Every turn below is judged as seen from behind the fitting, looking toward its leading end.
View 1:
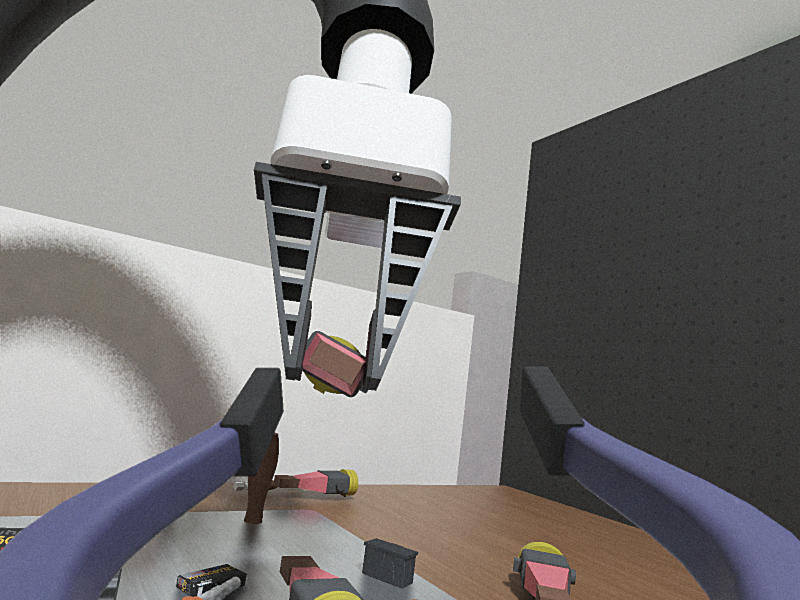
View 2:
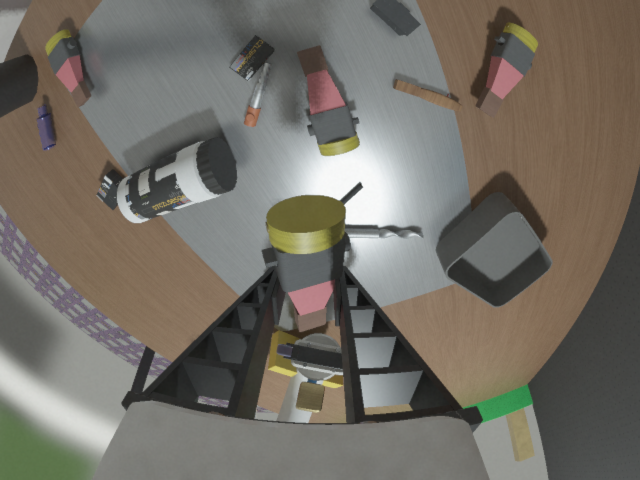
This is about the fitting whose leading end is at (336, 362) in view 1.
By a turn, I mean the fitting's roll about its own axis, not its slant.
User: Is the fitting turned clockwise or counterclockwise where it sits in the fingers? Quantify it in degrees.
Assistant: Counterclockwise, 22 degrees
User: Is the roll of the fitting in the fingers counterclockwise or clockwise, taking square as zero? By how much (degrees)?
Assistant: Counterclockwise, 22 degrees
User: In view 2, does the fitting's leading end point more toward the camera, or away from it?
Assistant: Away
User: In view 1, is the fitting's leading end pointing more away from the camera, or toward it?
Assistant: Toward
